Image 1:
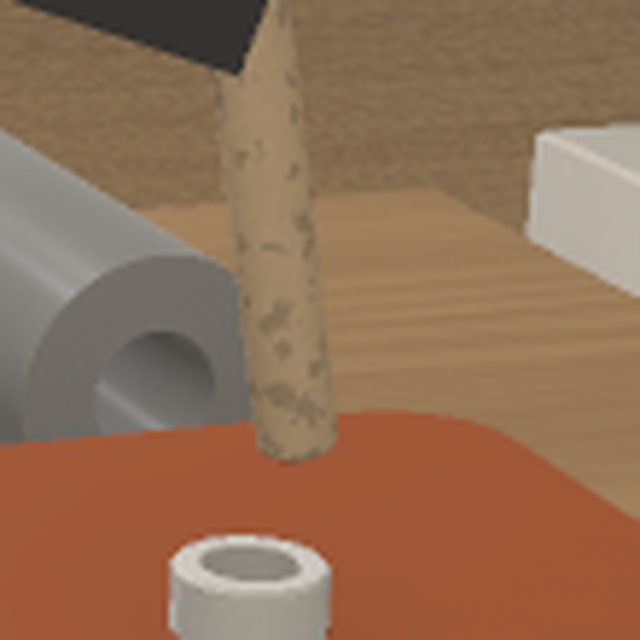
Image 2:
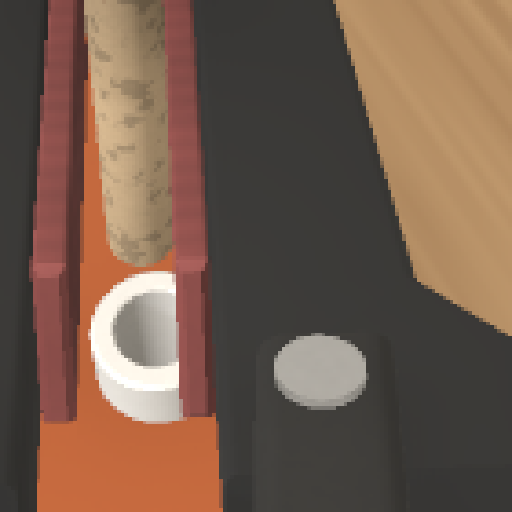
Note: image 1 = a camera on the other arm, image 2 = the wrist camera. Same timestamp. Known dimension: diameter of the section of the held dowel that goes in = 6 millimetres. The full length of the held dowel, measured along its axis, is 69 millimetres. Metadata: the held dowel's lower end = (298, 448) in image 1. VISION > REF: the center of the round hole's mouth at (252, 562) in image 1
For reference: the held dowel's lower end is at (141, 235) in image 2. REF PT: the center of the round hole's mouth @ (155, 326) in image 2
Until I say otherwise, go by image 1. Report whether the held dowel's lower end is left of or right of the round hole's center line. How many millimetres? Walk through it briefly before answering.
Lower end at (298, 448), round hole at (252, 562)
Gap along the axis ≈ 9.0 mm
Pushed straight in, it lands at (290, 562)
Its miss has a component of 38.2 px right
Scale that way ≈ 13.48 px/mm
Offset = 38.2 / 13.48 = 2.8 mm
=> 2.8 mm right

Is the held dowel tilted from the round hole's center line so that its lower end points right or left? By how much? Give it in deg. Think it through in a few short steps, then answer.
Lower end at (298, 448)
20 mm back along its center line: (268, 189)
If it were straight, that would be at (317, 182)
The difference has a component of 48.3 px left
At about 14.13 px/mm, that's 48.3 / 14.13 = 3.4 mm
Its top leans asin(3.4 / 20) = 10° that way, so its lower end points right
=> 10° right

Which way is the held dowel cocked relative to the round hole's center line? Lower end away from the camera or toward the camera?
Away

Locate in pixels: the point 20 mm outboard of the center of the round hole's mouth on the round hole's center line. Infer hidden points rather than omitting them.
(269, 304)

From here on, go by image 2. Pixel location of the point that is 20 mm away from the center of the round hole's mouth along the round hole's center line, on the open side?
(133, 182)

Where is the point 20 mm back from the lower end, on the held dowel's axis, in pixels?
(132, 120)

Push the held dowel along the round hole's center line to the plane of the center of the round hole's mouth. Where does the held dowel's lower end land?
(151, 298)
